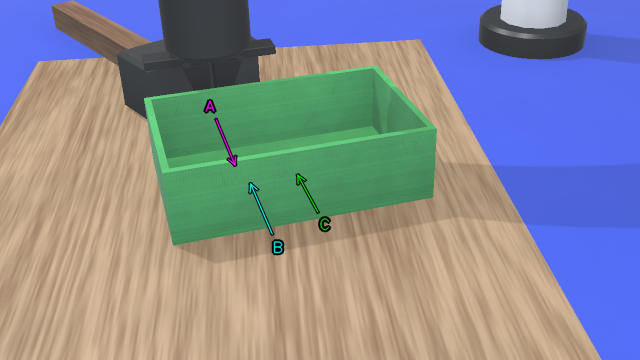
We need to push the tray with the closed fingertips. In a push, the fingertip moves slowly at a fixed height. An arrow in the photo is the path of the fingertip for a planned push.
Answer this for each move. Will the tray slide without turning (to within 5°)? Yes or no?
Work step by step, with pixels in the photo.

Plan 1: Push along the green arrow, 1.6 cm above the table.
Center of mass: (285, 156)
Path: (318, 212) to (297, 175)
Looking along the push, its line passes 0.1 cm right of the center of mass.
That leaves almost no lever to turn it.
Answer: Yes
